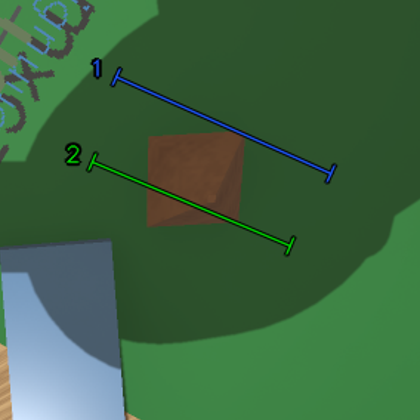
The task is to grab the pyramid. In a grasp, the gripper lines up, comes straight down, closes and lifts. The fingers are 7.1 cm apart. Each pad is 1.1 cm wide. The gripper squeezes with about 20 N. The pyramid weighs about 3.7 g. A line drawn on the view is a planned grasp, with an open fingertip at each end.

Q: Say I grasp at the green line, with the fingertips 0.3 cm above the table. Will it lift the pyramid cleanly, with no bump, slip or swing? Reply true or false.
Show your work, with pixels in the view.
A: Open fingertips: [92, 161] and [290, 245]
Way in: clear.
The fingers overlap it by 1.6 cm from their tips.
They meet a corner or a slope.
That's too steep for friction to hold.
Answer: false
